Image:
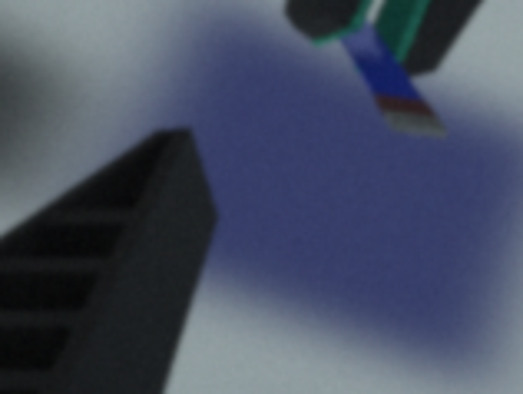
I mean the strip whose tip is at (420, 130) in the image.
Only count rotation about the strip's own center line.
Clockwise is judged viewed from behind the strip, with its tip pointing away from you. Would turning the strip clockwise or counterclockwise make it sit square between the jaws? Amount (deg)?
counterclockwise, 23°
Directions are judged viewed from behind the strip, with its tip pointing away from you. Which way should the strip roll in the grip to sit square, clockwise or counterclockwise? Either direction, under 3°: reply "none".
counterclockwise
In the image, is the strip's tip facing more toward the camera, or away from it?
toward
